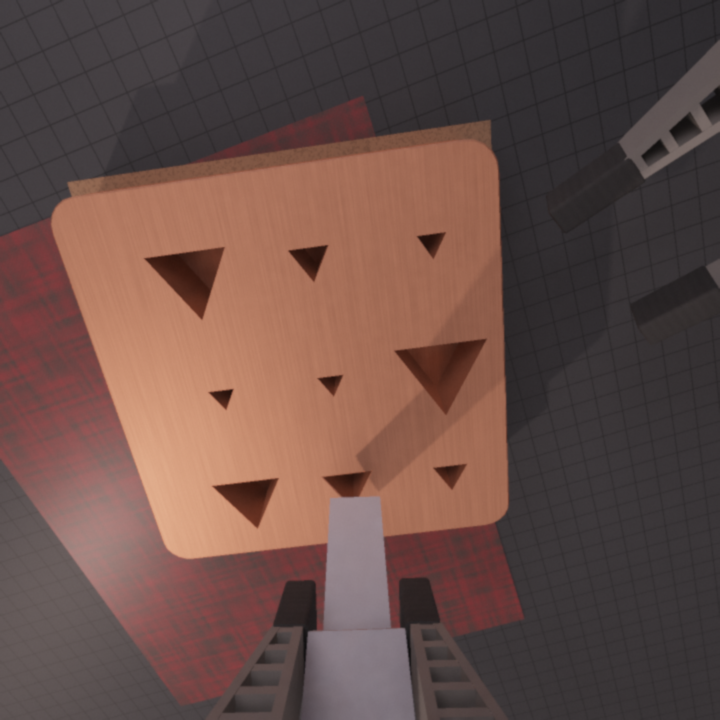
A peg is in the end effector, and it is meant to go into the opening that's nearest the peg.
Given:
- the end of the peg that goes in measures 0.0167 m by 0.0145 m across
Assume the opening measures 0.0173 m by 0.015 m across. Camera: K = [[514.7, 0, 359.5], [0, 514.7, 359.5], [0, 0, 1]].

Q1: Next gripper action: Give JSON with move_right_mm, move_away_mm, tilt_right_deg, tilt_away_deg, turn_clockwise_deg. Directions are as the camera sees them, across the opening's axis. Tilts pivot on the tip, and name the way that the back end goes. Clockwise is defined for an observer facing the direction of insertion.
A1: {"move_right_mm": -2.2, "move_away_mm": -2.3, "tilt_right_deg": 0, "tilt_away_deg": -2, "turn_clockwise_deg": -6}
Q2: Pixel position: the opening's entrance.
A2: x=349, y=486
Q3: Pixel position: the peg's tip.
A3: x=355, y=506
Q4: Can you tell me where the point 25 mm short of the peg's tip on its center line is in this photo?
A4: x=356, y=563
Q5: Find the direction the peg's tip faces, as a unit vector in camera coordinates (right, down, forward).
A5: [-0.02, -0.42, 0.91]
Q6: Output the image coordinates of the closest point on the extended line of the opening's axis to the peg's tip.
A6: x=349, y=501
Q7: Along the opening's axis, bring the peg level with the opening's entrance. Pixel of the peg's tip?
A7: x=355, y=491
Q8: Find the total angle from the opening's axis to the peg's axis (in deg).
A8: 2°
